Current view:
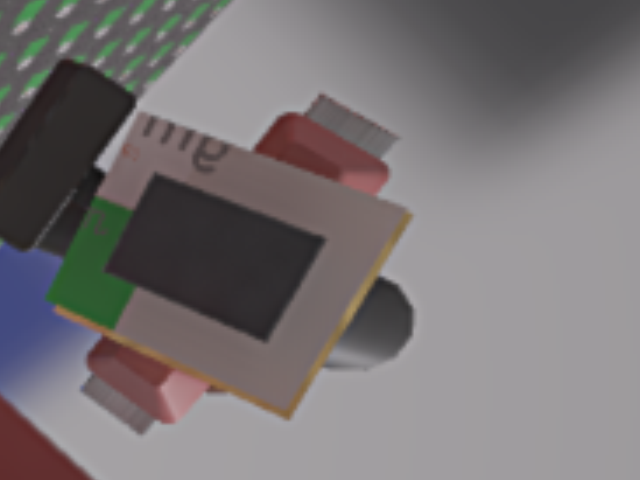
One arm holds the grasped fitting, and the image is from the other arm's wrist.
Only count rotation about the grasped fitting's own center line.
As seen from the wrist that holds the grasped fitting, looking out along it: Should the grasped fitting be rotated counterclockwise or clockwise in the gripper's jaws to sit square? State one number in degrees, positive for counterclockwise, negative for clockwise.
11
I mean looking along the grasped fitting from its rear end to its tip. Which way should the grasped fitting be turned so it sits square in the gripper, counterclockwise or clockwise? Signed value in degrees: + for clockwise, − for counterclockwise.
-11
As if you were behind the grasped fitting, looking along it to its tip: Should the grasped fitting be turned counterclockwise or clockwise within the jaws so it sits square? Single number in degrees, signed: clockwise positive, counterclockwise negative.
-11
